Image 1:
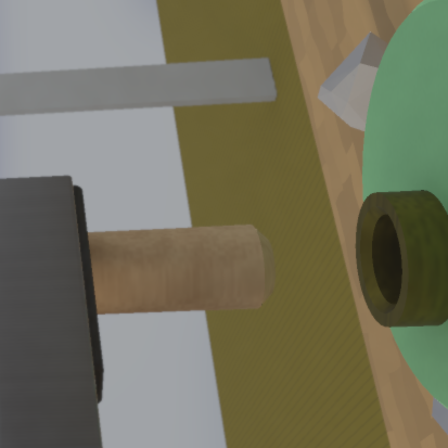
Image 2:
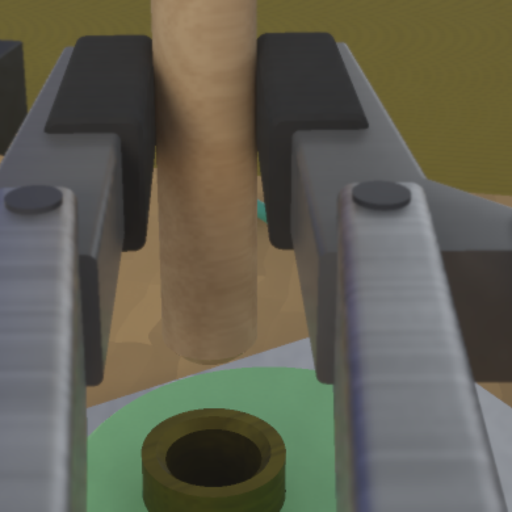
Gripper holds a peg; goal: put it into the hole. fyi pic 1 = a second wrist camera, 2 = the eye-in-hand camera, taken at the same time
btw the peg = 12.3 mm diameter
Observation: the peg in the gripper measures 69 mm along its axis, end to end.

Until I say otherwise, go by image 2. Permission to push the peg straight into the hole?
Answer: Yes. It's lined up and straight, so guide it straight in.
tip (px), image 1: (267, 265)
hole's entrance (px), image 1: (380, 259)
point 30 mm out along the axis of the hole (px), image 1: (169, 267)
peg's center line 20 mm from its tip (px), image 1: (129, 271)
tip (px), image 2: (210, 347)
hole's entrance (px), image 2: (213, 450)
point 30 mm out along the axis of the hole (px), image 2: (210, 249)
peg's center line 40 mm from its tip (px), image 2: (204, 52)
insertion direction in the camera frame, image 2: [0.02, 0.94, 0.34]
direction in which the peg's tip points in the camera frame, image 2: [0.02, 0.94, 0.34]
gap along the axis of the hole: 15.9 mm
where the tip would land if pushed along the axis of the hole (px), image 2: (211, 450)
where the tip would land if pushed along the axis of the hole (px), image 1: (380, 261)
